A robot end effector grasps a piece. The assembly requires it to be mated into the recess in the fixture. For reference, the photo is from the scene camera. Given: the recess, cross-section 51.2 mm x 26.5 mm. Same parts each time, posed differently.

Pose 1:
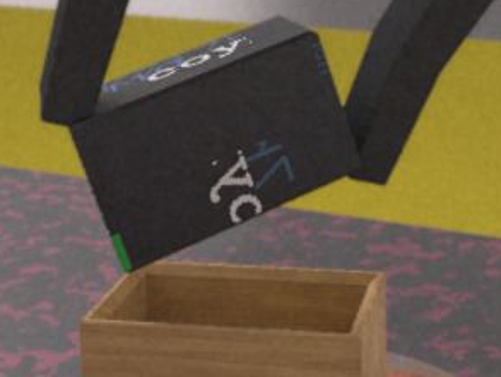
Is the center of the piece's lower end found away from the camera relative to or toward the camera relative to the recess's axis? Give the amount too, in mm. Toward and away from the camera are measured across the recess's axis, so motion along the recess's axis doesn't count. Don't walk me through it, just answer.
Toward, 3.2 mm
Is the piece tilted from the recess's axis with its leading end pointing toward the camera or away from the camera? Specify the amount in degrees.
Away, 2°
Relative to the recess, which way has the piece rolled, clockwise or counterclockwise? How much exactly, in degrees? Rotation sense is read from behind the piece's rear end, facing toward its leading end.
Counterclockwise, 29°
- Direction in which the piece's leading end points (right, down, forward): [0.30, 0.93, 0.19]

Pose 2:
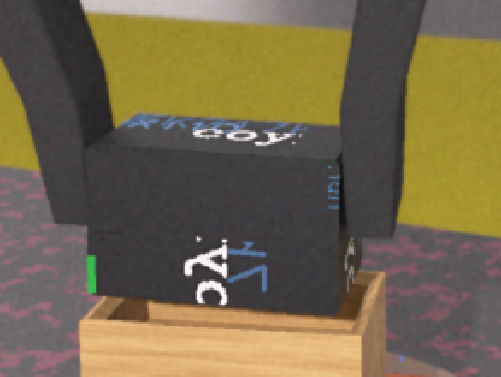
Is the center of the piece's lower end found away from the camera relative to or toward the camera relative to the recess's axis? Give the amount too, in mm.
Toward, 6.0 mm
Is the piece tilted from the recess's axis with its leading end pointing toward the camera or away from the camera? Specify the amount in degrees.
0°
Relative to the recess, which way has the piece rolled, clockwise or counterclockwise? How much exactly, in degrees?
Clockwise, 1°
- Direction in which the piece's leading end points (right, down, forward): [-0.02, 0.99, 0.13]

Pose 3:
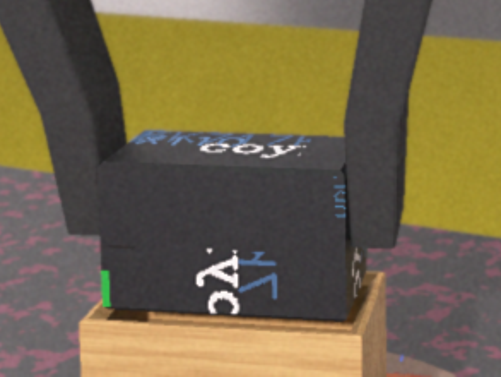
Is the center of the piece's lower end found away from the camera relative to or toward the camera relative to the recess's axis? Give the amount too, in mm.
0.0 mm
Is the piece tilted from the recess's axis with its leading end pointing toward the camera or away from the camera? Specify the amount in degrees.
0°
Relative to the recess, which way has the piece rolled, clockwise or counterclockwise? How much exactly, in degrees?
0°
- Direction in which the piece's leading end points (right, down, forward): [0.01, 0.99, 0.12]

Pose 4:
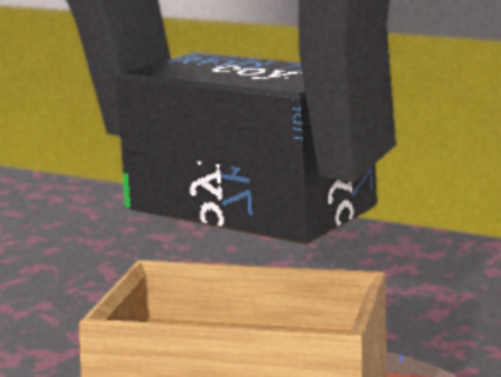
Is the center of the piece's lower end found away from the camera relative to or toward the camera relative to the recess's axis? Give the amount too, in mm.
Away, 11.5 mm
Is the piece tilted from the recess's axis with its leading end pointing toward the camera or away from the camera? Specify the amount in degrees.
0°
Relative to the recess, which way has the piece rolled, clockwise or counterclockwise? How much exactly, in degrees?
Clockwise, 24°
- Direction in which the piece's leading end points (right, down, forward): [0.04, 0.99, 0.12]

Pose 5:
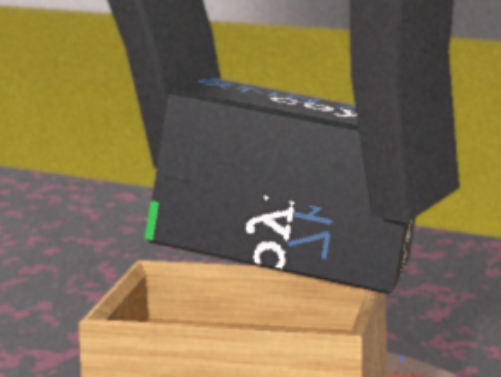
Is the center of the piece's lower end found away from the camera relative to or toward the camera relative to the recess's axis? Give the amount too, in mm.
Toward, 5.8 mm
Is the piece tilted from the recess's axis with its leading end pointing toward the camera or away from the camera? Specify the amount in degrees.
Toward, 4°
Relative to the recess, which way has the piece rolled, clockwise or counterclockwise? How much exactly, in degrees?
Clockwise, 1°
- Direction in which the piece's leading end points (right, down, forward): [-0.17, 0.99, 0.03]

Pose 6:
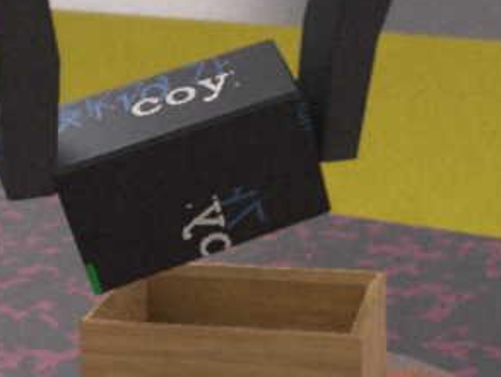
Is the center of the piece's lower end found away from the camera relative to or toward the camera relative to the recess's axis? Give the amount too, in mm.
Away, 6.9 mm
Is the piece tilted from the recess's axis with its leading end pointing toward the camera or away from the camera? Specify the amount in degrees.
Away, 17°
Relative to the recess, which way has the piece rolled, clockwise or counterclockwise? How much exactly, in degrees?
Counterclockwise, 25°
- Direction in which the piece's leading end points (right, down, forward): [0.17, 0.88, 0.43]

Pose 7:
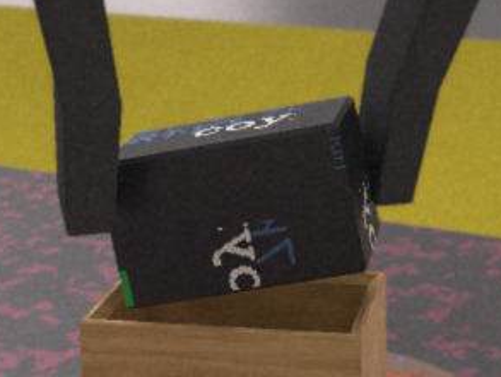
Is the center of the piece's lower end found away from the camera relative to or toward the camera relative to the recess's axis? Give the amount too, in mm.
Away, 1.3 mm
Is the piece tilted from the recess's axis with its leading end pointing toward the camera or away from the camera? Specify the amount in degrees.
Toward, 3°
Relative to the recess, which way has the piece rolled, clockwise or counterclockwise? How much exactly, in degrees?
Counterclockwise, 2°
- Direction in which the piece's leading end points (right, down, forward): [0.20, 0.98, 0.09]

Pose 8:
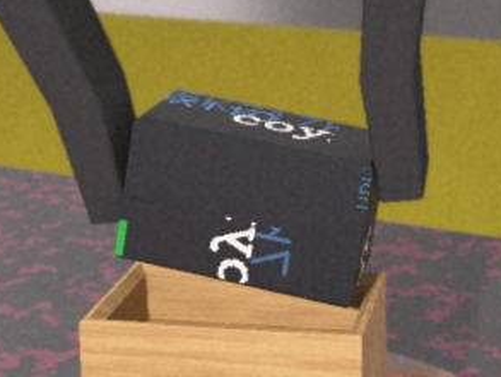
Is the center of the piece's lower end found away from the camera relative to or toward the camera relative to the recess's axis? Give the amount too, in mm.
Away, 7.0 mm
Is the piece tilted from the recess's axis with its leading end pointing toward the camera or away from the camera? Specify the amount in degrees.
Away, 2°
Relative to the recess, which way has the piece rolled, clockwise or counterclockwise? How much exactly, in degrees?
0°
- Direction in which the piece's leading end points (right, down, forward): [-0.17, 0.98, 0.14]
